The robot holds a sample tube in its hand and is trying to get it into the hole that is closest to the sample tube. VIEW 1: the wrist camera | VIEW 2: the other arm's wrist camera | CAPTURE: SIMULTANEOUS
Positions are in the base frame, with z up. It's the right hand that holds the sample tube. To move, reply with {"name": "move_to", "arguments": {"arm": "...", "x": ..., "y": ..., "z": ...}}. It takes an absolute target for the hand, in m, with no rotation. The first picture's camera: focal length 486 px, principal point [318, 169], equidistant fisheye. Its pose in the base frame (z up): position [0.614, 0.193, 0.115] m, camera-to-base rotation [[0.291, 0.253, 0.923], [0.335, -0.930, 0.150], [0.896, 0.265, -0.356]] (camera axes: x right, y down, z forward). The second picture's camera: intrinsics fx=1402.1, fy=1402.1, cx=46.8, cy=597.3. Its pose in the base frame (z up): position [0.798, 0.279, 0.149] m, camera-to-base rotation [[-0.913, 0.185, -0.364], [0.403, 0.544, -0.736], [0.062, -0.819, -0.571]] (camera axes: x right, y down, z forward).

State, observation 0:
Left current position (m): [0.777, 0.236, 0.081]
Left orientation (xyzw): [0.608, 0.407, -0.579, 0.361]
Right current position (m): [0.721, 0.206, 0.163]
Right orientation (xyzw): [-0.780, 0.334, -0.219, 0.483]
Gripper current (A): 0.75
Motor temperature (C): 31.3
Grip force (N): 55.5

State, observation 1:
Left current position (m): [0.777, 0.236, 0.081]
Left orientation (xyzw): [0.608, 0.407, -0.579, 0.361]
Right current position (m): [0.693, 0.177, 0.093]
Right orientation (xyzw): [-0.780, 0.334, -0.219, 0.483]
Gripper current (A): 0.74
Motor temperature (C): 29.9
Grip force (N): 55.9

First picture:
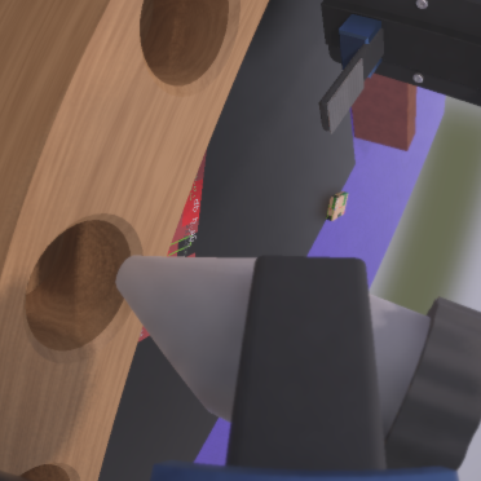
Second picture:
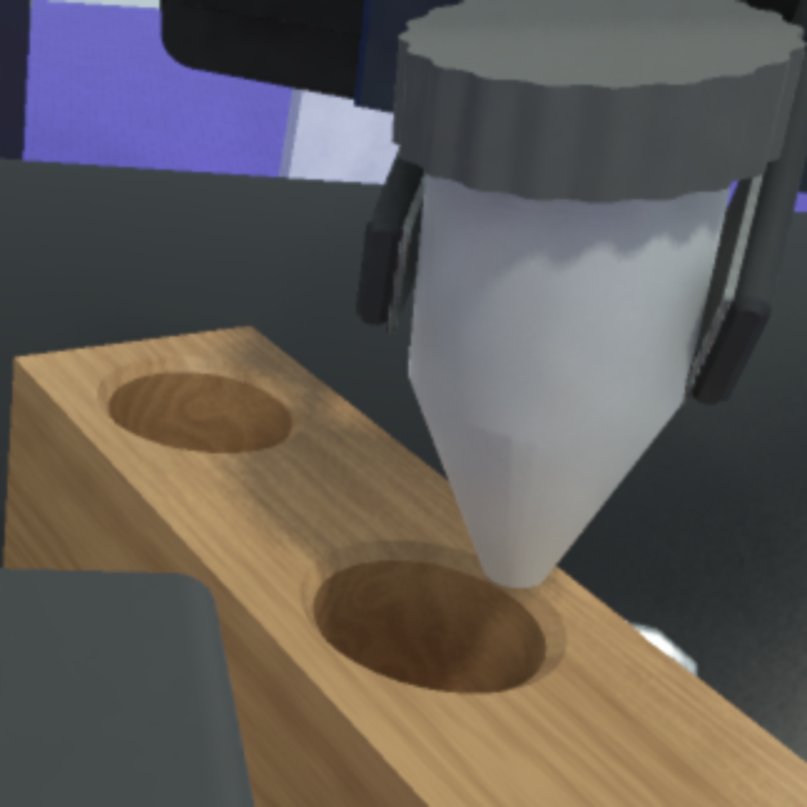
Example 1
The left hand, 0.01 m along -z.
{"name": "move_to", "arguments": {"arm": "left", "x": 0.777, "y": 0.236, "z": 0.071}}
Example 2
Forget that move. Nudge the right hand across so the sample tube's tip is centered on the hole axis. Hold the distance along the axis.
{"name": "move_to", "arguments": {"arm": "right", "x": 0.696, "y": 0.169, "z": 0.093}}
